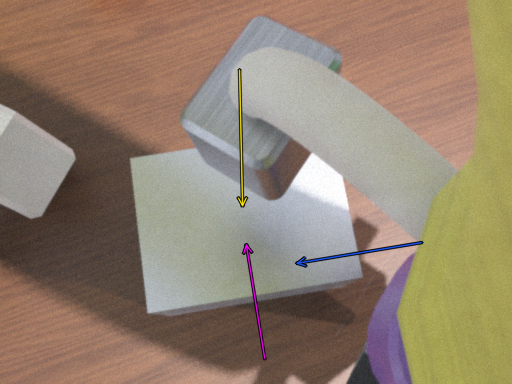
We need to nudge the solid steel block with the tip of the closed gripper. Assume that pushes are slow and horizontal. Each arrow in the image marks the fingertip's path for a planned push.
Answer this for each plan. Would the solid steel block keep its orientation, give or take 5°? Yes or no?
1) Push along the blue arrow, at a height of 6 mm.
No
